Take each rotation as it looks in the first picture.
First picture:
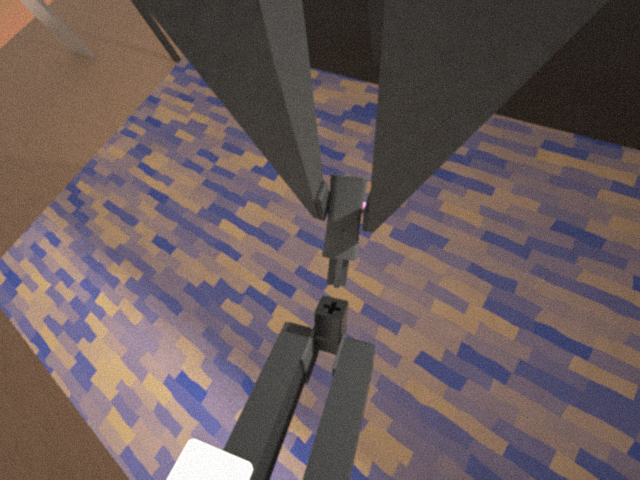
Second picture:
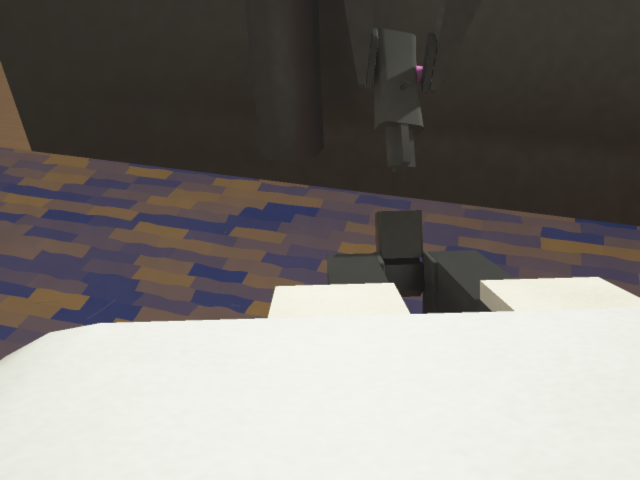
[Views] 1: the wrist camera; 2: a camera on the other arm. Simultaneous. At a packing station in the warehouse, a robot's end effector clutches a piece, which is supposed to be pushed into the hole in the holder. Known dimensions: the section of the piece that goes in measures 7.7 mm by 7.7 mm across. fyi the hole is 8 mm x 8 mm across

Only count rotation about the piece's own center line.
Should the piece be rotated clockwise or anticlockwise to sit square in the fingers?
Clockwise
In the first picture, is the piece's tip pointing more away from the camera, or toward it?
Away
